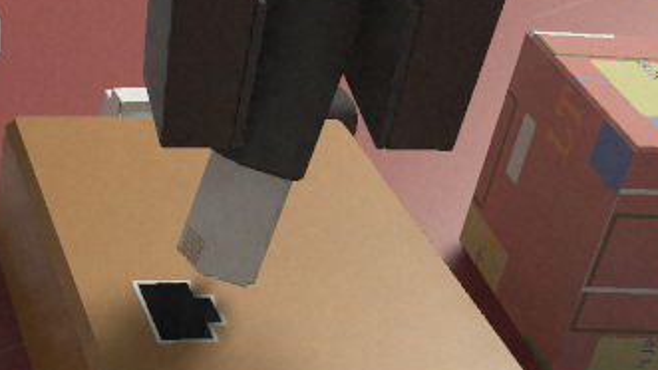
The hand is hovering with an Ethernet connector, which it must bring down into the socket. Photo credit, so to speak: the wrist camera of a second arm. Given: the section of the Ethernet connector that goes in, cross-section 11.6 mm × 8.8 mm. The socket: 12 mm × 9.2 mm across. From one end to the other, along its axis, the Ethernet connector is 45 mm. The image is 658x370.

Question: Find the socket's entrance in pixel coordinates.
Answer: [174, 310]
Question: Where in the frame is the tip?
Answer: [209, 268]
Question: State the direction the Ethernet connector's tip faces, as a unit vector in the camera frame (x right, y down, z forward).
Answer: [-0.32, 0.94, 0.14]
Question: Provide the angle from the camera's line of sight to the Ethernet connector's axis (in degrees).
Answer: 80°
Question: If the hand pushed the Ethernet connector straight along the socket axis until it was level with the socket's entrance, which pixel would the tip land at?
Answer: [203, 296]
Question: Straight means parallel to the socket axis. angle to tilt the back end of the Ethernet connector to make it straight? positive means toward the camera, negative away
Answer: +24°
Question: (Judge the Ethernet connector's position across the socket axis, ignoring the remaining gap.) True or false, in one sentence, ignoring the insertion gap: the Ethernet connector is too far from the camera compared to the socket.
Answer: True, it is too far from the camera.
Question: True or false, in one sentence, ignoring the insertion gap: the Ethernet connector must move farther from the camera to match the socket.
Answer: False, it must not move farther from the camera.
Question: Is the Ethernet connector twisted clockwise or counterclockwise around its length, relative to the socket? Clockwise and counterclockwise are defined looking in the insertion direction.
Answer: Clockwise
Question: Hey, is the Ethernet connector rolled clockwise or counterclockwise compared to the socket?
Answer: Clockwise
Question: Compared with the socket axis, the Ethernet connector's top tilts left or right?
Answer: Right
